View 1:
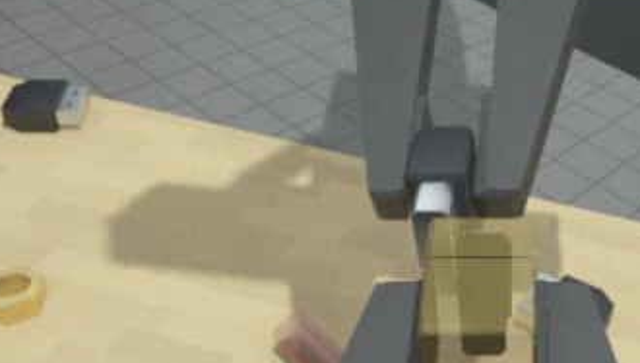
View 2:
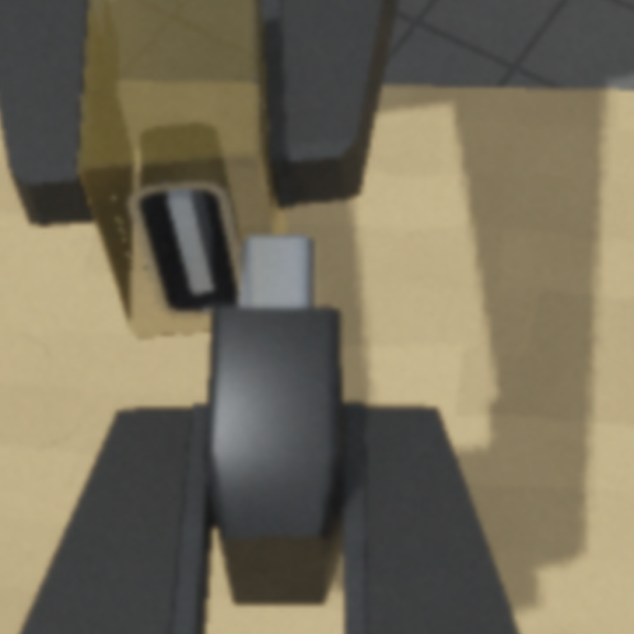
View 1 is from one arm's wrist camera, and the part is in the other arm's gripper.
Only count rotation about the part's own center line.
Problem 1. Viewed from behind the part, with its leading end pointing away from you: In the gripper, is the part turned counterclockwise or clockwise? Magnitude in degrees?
0°
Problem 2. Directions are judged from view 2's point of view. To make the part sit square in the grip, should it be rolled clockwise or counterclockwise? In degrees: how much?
0°
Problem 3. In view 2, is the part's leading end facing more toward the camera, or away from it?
away
